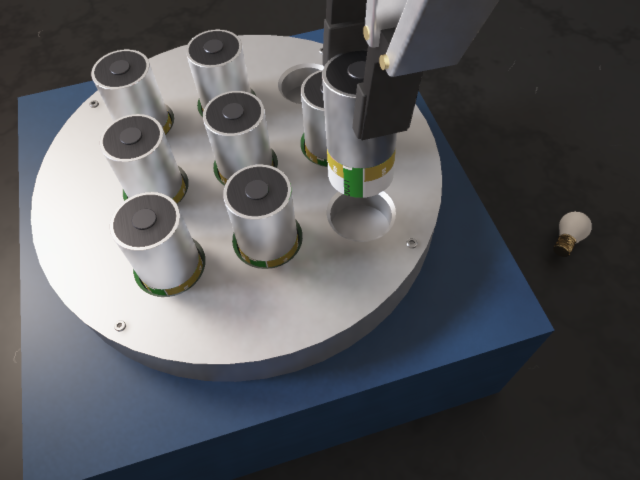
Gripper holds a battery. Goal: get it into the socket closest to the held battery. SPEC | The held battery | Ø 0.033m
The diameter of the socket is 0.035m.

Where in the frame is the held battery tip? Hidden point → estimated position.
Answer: (361, 173)
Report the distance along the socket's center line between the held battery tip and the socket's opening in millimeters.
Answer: 36.1 mm
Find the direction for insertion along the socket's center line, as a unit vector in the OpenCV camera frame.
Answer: [0.03, 0.52, 0.85]
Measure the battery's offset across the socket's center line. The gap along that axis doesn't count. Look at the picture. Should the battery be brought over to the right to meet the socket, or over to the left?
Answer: right
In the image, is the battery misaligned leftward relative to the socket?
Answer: Yes
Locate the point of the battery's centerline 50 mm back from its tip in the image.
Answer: (361, 93)
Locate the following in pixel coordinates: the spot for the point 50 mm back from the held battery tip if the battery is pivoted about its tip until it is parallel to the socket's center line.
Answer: (364, 100)
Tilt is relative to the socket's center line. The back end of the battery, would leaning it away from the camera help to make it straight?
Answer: No
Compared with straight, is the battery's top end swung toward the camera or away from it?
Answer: The top end is swung away from the camera.
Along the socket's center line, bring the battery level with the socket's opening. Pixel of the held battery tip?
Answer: (358, 213)
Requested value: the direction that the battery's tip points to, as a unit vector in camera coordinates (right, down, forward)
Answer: [0.06, 0.60, 0.80]
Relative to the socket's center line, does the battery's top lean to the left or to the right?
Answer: Left
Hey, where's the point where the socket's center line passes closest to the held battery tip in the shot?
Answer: (363, 172)
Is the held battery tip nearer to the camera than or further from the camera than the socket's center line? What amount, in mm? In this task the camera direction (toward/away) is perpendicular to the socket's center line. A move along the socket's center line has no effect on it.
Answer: Nearer, 0.9 mm
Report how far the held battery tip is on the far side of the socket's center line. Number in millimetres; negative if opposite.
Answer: -0.9
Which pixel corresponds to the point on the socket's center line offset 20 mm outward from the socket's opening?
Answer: (362, 191)
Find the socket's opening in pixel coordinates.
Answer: (361, 212)
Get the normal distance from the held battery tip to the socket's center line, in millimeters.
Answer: 1.5 mm
